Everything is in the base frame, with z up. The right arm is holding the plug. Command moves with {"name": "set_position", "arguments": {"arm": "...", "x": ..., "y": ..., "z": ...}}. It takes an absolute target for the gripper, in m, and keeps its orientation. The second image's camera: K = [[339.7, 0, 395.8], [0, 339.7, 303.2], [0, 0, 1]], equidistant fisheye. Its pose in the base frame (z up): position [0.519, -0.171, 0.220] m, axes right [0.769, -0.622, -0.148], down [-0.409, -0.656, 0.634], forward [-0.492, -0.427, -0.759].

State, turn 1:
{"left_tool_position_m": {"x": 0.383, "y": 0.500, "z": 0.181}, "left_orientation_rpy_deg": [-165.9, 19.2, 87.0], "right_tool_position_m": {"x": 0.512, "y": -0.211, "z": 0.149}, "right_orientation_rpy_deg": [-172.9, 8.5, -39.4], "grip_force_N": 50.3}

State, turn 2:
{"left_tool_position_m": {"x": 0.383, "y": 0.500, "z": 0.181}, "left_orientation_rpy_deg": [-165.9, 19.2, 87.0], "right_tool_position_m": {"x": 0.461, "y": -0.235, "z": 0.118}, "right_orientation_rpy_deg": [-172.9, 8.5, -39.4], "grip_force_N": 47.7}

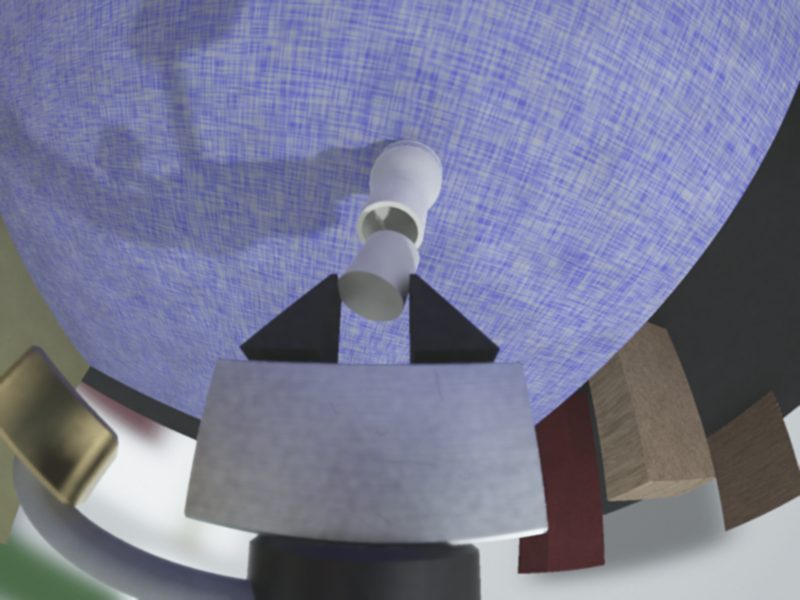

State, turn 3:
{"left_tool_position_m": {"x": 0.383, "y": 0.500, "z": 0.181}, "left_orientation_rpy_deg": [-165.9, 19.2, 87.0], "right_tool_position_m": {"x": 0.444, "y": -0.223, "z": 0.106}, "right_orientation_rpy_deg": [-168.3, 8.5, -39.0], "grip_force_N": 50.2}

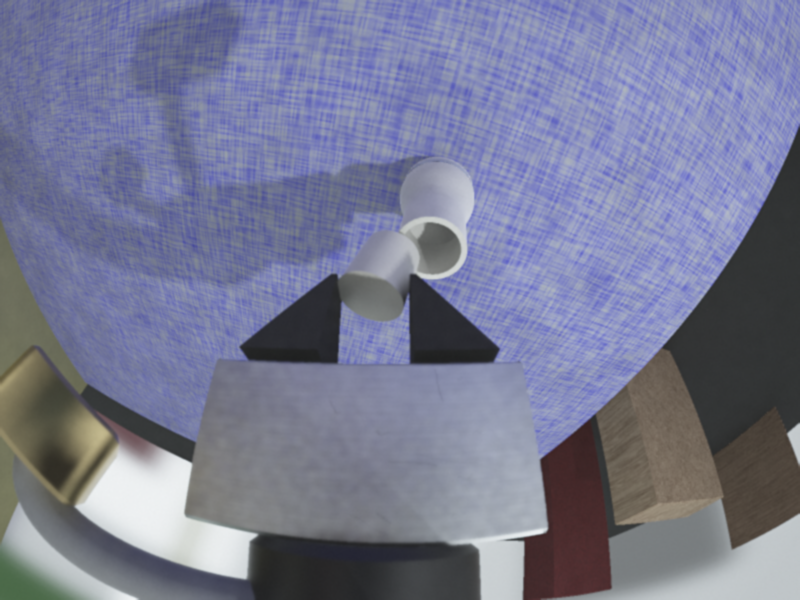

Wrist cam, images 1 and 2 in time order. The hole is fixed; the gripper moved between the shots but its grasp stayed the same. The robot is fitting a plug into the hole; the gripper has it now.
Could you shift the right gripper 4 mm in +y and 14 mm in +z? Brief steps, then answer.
Now at {"x": 0.444, "y": -0.223, "z": 0.106}
Move by {"x": 0.000, "y": 0.004, "z": 0.014}
x: 0.444 + 0.000 = 0.444
y: -0.223 + 0.004 = -0.219
z: 0.106 + 0.014 = 0.120
Final answer: {"name": "set_position", "arguments": {"arm": "right", "x": 0.444, "y": -0.219, "z": 0.120}}
